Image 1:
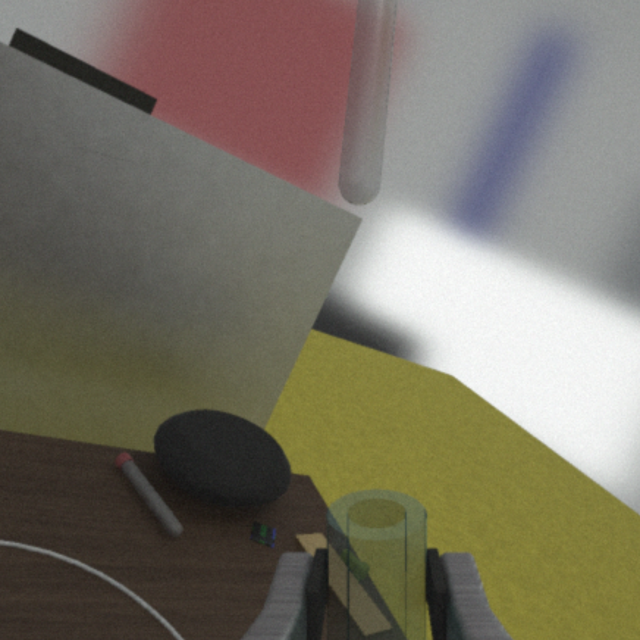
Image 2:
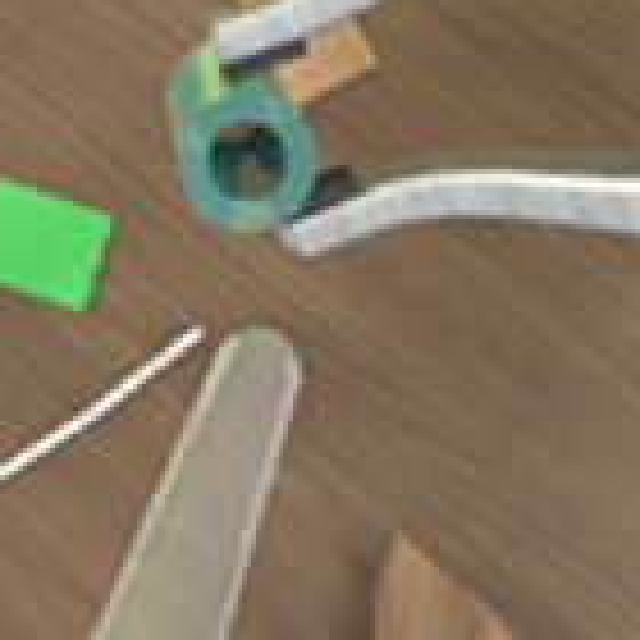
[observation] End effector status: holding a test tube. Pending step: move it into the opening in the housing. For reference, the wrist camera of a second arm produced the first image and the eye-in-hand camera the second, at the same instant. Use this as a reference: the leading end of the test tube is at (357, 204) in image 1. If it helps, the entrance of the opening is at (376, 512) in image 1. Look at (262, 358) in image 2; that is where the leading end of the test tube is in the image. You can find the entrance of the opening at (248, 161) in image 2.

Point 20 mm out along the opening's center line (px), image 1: (376, 418)
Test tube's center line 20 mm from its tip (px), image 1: (365, 119)
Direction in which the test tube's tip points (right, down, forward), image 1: [-0.09, 0.98, -0.18]
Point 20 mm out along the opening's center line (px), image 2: (260, 196)
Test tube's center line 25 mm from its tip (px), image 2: (229, 447)
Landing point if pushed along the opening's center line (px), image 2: (220, 202)
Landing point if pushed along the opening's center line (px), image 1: (357, 498)
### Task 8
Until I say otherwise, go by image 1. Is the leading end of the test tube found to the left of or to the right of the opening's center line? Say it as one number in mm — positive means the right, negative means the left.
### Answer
-4.2
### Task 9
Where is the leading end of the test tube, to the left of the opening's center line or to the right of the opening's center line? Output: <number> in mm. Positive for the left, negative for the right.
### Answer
+4.2
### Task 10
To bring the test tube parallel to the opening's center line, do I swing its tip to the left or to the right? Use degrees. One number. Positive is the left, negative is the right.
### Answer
-5.3
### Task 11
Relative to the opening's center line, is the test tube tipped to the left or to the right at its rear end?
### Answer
Right
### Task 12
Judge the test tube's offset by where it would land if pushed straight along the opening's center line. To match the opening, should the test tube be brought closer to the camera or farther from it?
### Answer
Closer
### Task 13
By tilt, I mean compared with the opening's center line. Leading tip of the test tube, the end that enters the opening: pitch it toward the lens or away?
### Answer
Away
